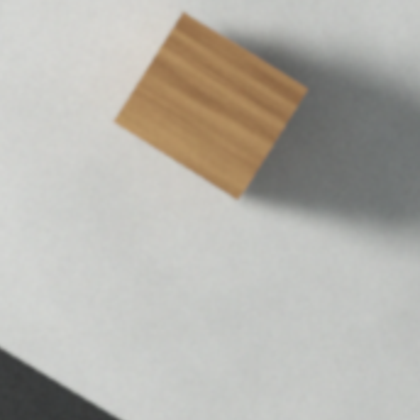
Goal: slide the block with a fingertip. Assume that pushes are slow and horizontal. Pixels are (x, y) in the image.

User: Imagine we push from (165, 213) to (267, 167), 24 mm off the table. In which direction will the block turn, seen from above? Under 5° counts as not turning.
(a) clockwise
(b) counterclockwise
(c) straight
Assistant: b

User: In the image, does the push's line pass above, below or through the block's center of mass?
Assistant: Below it

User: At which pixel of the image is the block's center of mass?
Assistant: (211, 108)
